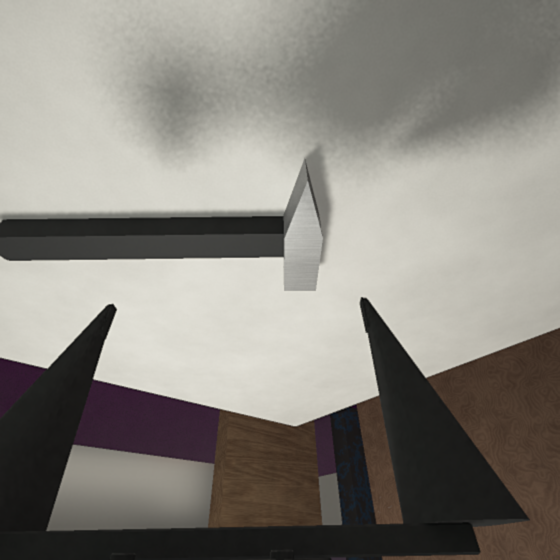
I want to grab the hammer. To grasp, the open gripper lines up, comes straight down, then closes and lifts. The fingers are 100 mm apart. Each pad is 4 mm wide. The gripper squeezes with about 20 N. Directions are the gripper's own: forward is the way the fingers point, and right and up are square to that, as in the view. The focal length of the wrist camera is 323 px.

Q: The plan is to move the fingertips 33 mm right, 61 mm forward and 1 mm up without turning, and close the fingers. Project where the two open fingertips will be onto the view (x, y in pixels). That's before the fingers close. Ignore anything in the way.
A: [212, 208] and [402, 203]

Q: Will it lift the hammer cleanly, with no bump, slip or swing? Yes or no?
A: Yes

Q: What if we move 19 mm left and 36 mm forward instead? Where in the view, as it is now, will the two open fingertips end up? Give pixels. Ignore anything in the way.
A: [100, 245] and [307, 240]

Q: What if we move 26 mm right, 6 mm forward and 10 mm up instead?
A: [175, 278] and [427, 271]

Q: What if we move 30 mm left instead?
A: [42, 308] and [286, 301]

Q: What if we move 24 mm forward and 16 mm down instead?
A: [143, 286] and [346, 280]

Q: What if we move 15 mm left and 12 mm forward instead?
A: [90, 284] and [320, 277]
